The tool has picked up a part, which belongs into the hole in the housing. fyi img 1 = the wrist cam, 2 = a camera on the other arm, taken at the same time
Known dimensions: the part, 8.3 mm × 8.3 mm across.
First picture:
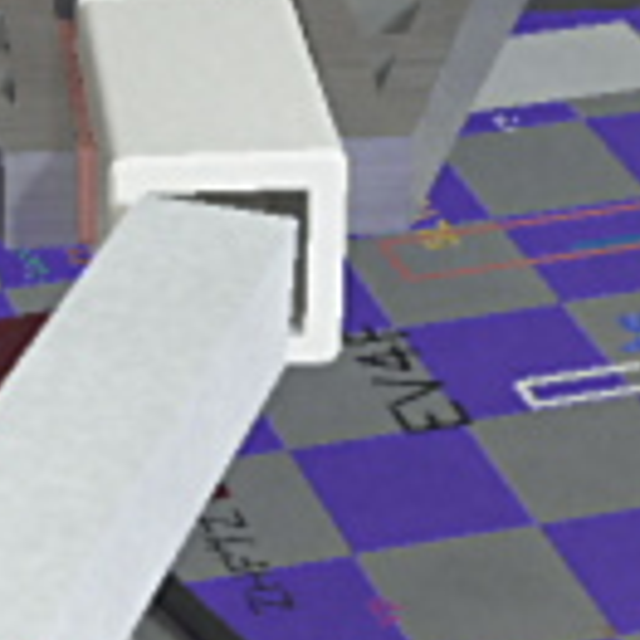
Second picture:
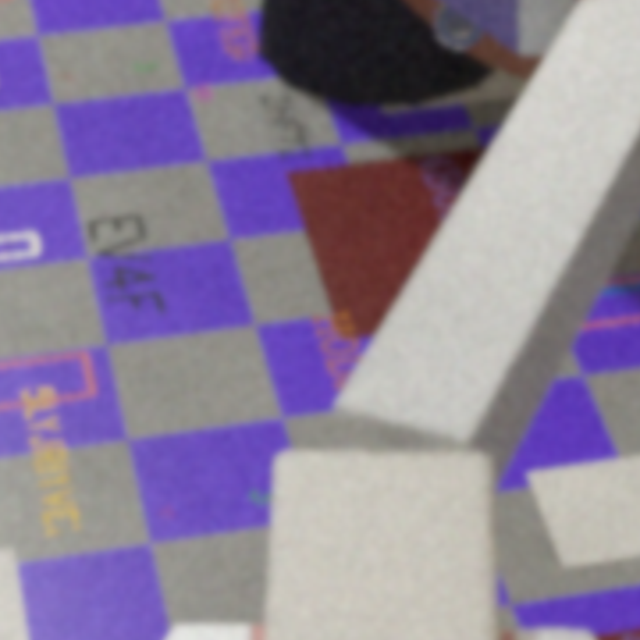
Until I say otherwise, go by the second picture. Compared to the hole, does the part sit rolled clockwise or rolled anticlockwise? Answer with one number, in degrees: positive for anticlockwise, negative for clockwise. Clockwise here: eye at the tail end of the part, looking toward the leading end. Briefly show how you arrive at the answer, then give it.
Across its leading end, its midline runs from (337,457) to (468,491)
Matched to the hole, that would run from (337,454) to (468,494)
So it's rolled about 3° clockwise
So: -3
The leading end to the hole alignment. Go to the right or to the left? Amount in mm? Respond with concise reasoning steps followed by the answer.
Leading end at (402,474), hole at (384,523)
Gap along the axis ≈ 3.2 mm
Pushed straight in, it lands at (402,514)
Its miss has a component of 18.2 px to the right
Scale that way ≈ 17.2 px/mm
Offset = 18.2 / 17.2 = 1.1 mm
So: 1.1 mm left
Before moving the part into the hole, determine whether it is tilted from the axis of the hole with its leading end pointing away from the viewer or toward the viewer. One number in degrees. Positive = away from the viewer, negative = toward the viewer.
-1
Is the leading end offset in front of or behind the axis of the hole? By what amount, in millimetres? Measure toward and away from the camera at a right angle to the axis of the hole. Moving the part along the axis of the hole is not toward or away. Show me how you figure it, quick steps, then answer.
The second picture: leading end at (402,474), hole at (384,523)
The first picture: leading end at (213,279), hole at (227,265)
Let g be the gap along the axis, d the offset away from the second picture's camera, and s the offset to the right in the second picture
s ≈ 1.1 mm
In the second picture it looks 2.9 mm out along the axis: 0.73 g - 0.68 d = 2.9
In the first picture it looks 0.5 mm out along the axis: 0.44 g + 0.87 d - 0.22 s = 0.5
Solving: g = 3.2 mm, d = -0.8 mm
So: 0.8 mm in front
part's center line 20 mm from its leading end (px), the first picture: (98,458)
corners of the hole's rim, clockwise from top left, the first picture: (146,193), (310,187), (305,335), (145,342)
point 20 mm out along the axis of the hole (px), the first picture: (272,444)
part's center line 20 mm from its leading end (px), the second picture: (519,268)
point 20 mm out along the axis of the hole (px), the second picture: (387,292)
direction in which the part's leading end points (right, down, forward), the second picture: [-0.37, 0.71, -0.60]
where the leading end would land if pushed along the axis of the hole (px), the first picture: (207,253)
